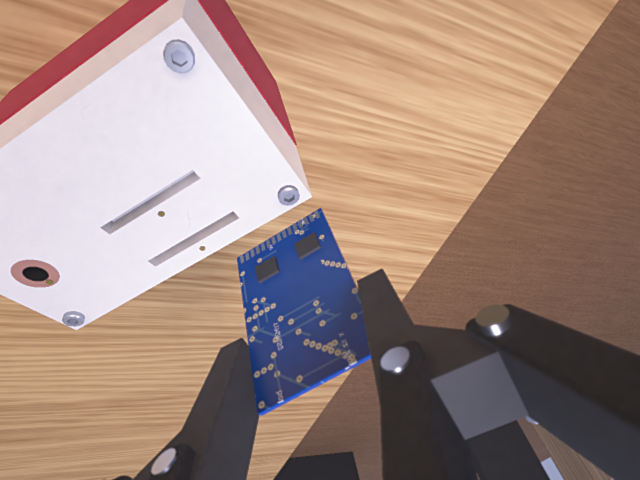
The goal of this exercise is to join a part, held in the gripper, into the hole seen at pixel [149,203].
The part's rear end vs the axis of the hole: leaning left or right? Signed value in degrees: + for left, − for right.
-2
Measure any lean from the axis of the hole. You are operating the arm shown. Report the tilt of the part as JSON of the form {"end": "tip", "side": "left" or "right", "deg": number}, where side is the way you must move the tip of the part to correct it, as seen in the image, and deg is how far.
{"end": "tip", "side": "right", "deg": 2}
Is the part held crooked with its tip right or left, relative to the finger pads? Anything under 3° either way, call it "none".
Left
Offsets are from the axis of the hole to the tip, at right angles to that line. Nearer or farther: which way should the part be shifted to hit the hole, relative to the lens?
Nearer
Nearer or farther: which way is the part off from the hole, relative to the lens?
Farther
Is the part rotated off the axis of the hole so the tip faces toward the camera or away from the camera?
Away
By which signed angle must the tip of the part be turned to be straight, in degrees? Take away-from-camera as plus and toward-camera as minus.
-4°
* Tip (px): (279, 234)
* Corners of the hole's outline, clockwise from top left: (99, 227), (192, 169), (201, 178), (109, 234)
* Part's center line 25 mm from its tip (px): (294, 290)
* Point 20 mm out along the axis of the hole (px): (140, 251)
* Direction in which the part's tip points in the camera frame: [-0.25, -0.62, 0.74]
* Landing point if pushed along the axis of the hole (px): (277, 226)
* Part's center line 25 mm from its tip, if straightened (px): (291, 294)
